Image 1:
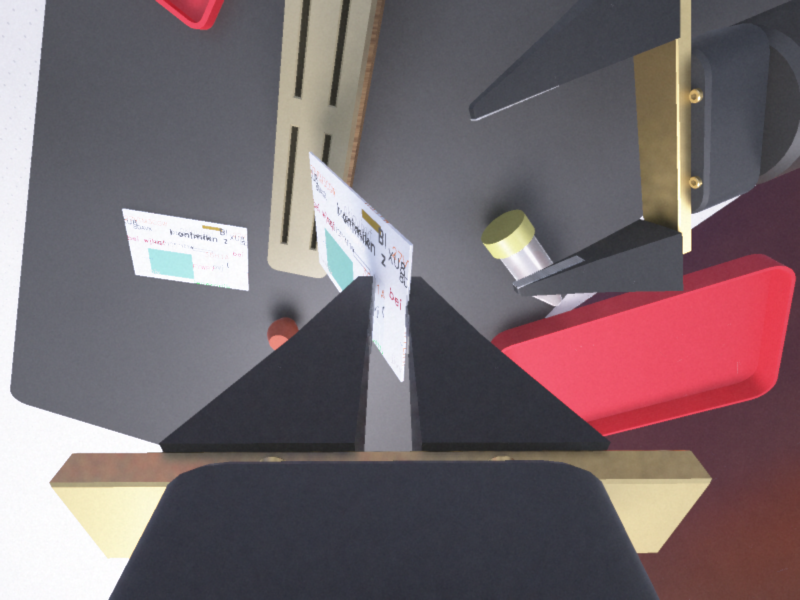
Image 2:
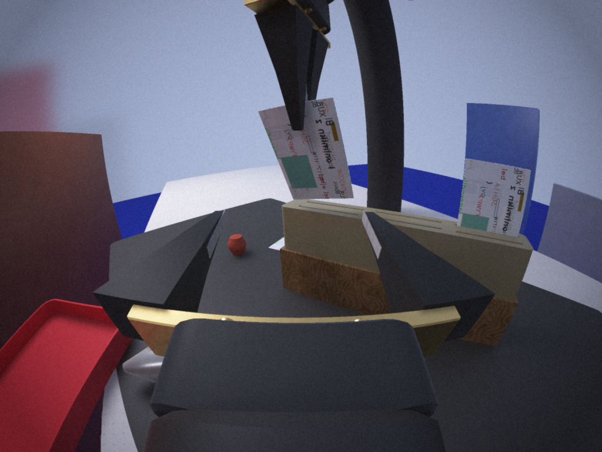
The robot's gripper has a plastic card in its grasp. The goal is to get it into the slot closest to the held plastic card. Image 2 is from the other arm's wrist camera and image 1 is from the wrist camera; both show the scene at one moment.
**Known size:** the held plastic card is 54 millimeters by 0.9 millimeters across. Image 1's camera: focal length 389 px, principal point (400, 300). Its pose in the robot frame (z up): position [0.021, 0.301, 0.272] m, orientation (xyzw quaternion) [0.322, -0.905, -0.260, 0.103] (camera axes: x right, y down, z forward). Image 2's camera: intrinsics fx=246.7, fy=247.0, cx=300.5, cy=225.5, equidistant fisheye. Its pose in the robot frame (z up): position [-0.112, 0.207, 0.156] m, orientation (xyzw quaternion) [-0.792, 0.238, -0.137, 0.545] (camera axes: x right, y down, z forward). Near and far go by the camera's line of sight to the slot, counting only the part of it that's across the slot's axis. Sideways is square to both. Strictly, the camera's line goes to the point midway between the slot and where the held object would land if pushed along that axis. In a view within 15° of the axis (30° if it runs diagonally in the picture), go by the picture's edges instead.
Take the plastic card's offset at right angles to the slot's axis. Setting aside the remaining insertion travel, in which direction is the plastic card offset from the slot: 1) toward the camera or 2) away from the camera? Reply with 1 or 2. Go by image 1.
2
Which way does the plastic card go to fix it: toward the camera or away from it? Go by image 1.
Toward the camera, 4.1 mm.
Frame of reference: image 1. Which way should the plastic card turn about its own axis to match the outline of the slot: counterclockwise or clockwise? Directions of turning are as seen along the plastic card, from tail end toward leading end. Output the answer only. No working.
clockwise
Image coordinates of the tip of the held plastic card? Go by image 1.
(315, 212)
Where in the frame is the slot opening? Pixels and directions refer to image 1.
(319, 196)
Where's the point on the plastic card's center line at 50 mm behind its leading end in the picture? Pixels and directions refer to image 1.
(359, 265)
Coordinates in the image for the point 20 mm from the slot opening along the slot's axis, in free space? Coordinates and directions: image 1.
(312, 211)
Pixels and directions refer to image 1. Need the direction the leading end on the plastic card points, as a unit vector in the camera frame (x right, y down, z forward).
[-0.47, -0.55, 0.69]
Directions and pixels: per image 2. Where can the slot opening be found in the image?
(327, 209)
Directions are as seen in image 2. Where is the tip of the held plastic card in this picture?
(322, 198)
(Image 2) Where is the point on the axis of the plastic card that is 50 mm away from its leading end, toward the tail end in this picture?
(307, 148)
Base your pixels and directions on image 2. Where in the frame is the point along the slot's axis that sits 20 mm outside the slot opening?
(327, 186)
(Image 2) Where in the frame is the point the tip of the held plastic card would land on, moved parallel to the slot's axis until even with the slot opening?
(322, 209)
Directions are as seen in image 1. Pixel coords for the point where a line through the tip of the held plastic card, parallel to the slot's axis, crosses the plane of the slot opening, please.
(318, 205)
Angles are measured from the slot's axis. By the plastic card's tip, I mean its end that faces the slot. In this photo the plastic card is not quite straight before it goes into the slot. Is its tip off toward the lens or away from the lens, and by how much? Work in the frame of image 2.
Away from the lens, 25°
